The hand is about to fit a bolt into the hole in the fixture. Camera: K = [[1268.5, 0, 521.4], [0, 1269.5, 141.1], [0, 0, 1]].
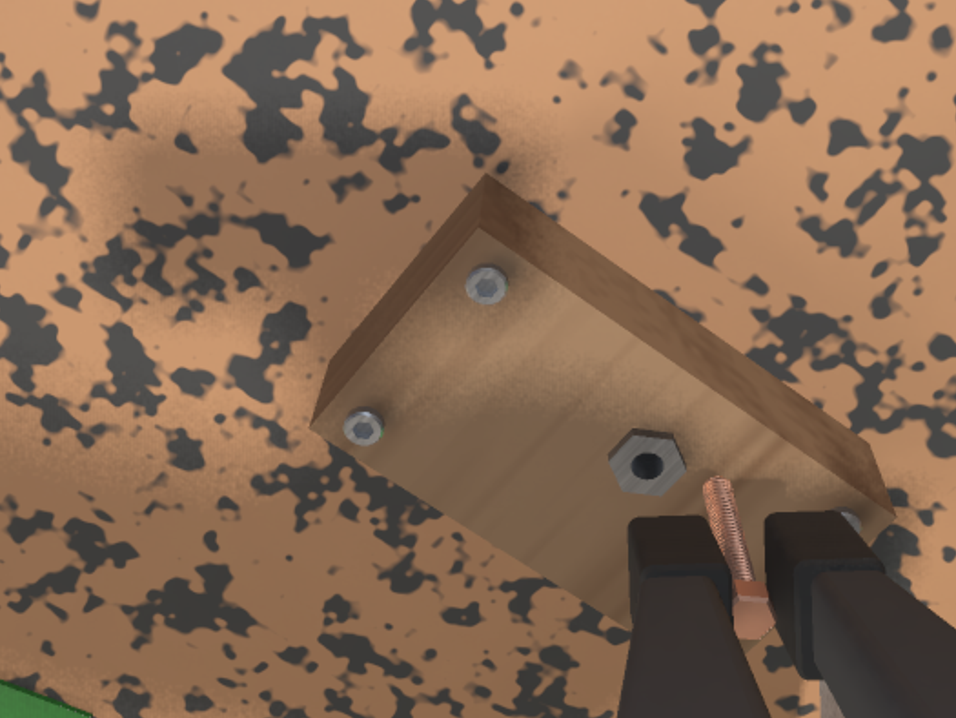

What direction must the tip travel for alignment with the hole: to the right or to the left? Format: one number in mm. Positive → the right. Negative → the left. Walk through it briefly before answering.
Tip at (717, 487), hole at (647, 466)
Gap along the axis ≈ 3.5 mm
Pushed straight in, it lands at (714, 471)
Its miss has a component of 65.2 px to the right
Scale that way ≈ 7.47 px/mm
Offset = 65.2 / 7.47 = 8.7 mm
Answer: -8.7
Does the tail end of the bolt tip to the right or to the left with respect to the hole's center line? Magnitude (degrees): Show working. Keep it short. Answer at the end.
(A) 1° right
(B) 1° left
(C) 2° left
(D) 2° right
Tip at (717, 487)
20 mm back along its center line: (742, 596)
If it were straight, that would be at (736, 596)
The difference has a component of 6.2 px to the right
At about 8.59 px/mm, that's 6.2 / 8.59 = 0.7 mm
Its tail end leans asin(0.7 / 20) = 2° that way, so its tip points to the left
Answer: D
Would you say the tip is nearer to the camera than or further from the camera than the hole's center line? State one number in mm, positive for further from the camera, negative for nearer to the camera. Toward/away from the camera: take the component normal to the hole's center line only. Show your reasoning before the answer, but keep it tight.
Tip at (717, 487), hole at (647, 466)
Gap along the axis ≈ 3.5 mm
Pushed straight in, it lands at (714, 471)
Its miss has a component of 12.9 px further from the camera
Scale that way ≈ 6.14 px/mm
Offset = 12.9 / 6.14 = 2.1 mm
Answer: +2.1
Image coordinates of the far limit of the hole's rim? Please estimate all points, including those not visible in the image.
(649, 479)
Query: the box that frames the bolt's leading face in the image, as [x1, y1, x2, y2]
[702, 475, 731, 499]
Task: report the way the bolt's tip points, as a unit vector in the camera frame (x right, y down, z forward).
[-0.01, -0.38, 0.92]
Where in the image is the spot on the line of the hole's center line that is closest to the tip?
(649, 482)
